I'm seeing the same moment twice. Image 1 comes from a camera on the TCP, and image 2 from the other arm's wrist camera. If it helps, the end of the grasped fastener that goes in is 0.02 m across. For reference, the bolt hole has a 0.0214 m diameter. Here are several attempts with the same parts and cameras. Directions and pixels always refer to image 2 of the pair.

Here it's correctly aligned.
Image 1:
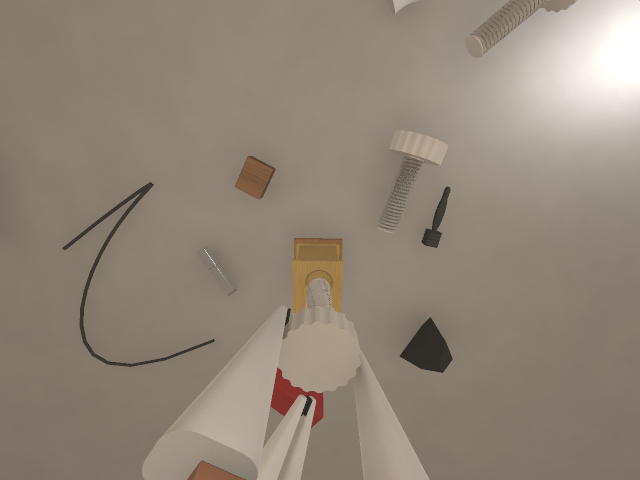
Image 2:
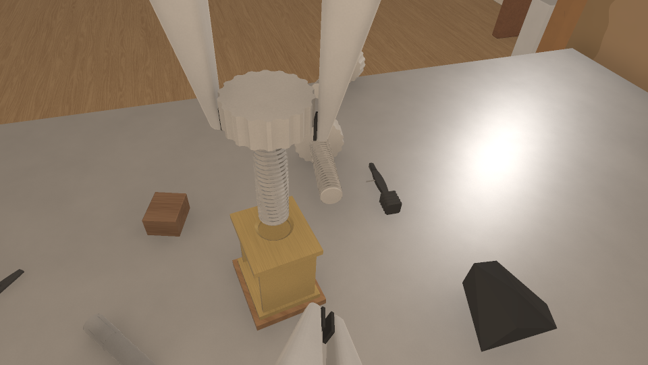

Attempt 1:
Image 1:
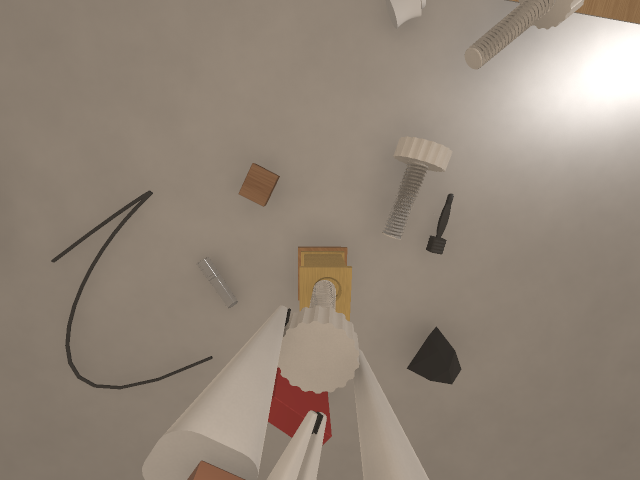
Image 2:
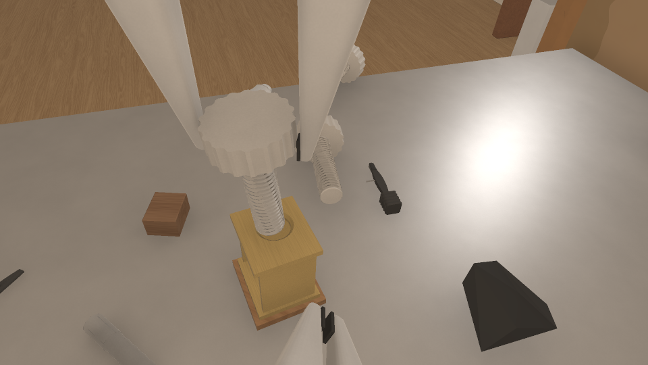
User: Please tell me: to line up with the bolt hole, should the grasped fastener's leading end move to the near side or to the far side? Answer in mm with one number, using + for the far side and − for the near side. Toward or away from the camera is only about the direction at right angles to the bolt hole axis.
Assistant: -0.5
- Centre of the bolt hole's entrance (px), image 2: (274, 225)

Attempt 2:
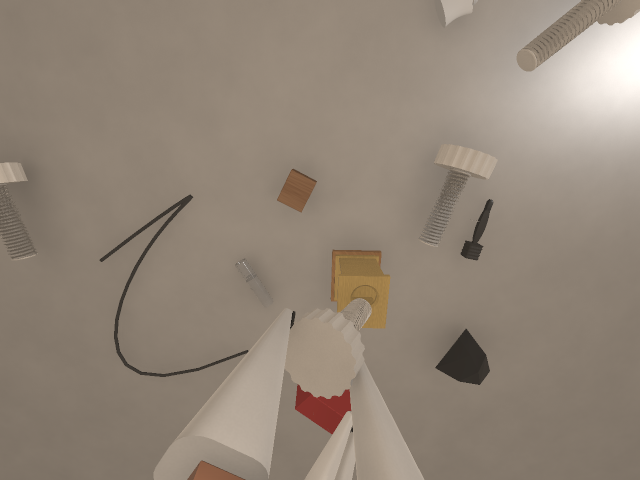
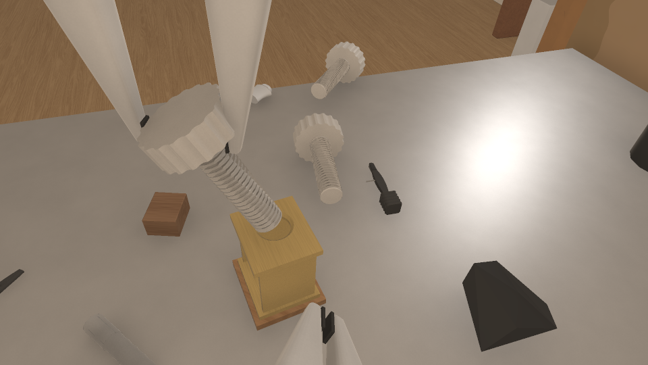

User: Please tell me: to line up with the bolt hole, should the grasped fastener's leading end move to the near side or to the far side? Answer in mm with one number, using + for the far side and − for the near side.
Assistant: 5.5
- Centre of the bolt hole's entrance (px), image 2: (274, 225)
